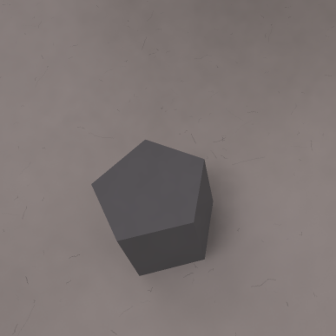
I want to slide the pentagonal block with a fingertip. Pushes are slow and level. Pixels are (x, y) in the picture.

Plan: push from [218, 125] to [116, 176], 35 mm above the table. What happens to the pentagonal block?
It slides, and turns counterclockwise by about 45° (seen from above).
